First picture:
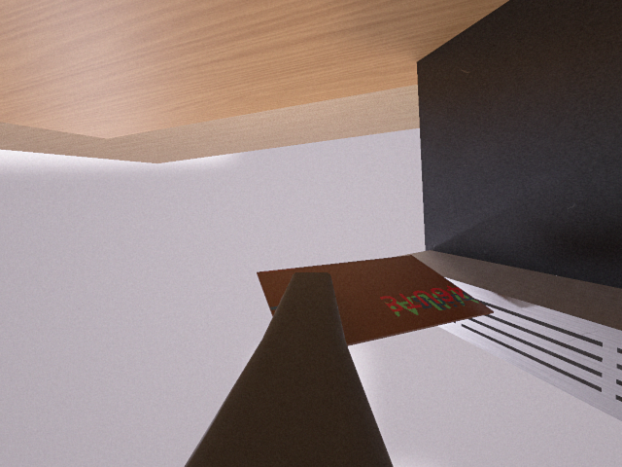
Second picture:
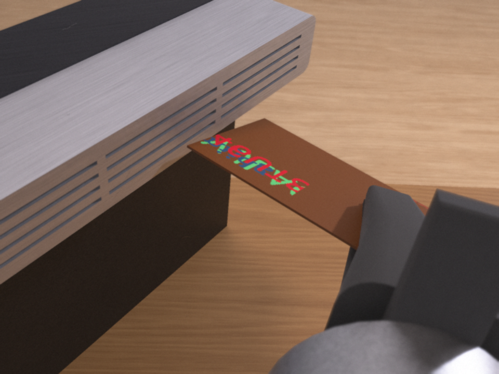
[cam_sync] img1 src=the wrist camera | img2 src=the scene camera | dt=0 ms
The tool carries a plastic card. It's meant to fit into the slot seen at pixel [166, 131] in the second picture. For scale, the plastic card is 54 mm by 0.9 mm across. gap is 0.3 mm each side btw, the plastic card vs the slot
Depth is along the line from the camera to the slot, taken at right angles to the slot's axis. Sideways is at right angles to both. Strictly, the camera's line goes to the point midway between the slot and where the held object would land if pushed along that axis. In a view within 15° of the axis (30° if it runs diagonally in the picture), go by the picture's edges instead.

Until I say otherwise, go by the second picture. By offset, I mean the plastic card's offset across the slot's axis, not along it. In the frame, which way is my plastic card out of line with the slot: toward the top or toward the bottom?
top

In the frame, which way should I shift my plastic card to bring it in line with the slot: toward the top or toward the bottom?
bottom

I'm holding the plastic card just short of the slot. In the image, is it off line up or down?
up

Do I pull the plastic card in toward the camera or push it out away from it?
Pull it in toward the camera, 35.4 mm.

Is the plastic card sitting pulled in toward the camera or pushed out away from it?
Pushed out away from the camera, 35.4 mm.

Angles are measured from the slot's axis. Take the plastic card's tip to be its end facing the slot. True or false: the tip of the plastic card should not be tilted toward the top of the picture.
True

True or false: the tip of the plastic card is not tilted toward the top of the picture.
False

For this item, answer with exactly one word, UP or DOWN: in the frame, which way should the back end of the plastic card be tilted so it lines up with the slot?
UP

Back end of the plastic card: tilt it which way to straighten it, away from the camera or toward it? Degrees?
Toward the camera, 2°

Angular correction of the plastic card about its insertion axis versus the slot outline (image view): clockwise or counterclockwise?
counterclockwise

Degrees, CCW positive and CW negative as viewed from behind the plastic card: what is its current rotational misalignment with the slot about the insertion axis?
-16°

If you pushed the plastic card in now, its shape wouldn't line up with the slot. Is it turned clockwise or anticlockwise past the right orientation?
It's turned clockwise past it.
